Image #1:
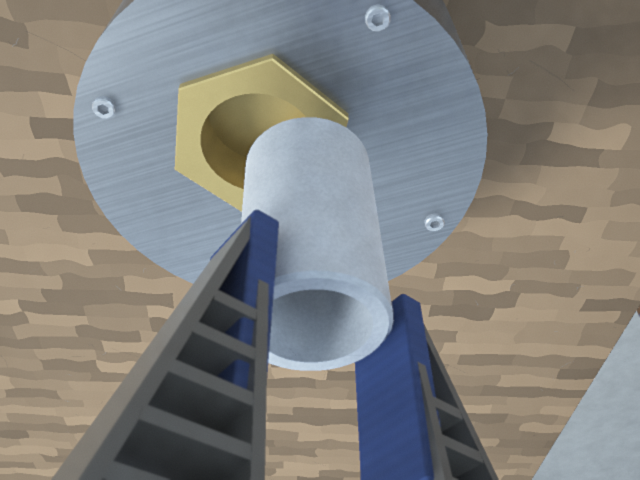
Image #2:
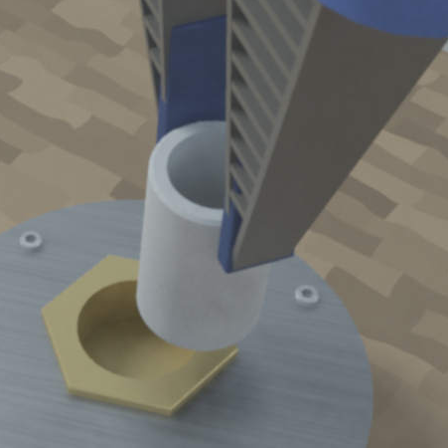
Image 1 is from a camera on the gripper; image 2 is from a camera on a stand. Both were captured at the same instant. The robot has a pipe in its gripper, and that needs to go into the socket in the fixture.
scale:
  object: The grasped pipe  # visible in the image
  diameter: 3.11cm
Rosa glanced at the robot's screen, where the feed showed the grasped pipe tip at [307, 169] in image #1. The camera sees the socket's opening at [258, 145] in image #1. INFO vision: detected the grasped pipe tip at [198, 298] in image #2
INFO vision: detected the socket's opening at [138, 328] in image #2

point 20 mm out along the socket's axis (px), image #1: [252, 189]
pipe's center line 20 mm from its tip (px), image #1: [309, 223]
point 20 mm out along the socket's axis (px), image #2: [142, 279]
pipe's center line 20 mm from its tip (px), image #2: [206, 249]
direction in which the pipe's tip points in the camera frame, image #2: [0.02, 0.64, 0.77]
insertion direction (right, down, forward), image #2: [0.03, 0.68, 0.73]
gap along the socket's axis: 17.5 mm
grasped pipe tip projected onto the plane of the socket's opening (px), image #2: [193, 340]
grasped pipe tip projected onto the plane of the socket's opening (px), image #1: [308, 132]
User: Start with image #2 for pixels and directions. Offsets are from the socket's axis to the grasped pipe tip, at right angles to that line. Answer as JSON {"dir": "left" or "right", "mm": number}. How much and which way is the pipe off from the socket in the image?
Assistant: {"dir": "right", "mm": 14.5}
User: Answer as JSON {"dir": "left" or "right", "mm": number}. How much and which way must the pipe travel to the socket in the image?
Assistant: {"dir": "left", "mm": 14.5}
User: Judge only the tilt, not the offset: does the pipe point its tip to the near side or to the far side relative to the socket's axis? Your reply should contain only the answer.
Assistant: far side
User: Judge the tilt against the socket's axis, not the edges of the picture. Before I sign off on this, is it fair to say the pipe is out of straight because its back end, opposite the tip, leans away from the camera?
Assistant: No
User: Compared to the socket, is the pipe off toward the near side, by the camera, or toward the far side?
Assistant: Toward the near side, 2.2 mm.
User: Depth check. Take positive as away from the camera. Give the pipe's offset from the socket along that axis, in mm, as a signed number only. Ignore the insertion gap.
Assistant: -2.2
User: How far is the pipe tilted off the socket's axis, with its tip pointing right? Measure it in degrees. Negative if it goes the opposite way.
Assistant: -1
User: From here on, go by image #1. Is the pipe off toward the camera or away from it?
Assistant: toward
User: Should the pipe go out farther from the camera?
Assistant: Yes
